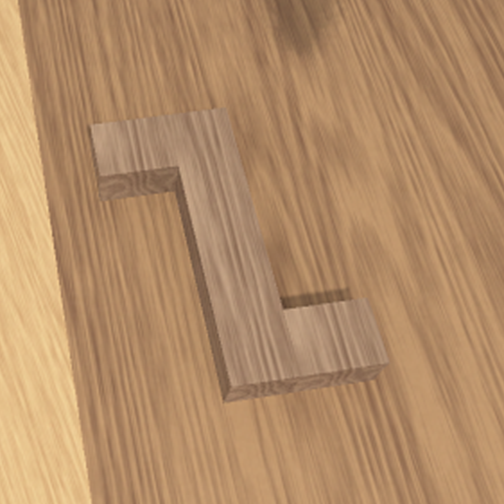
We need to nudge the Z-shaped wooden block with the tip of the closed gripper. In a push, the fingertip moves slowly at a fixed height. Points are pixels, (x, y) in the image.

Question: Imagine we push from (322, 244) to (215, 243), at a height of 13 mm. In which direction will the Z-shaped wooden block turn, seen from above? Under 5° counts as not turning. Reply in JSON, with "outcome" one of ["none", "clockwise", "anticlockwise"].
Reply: {"outcome": "none"}
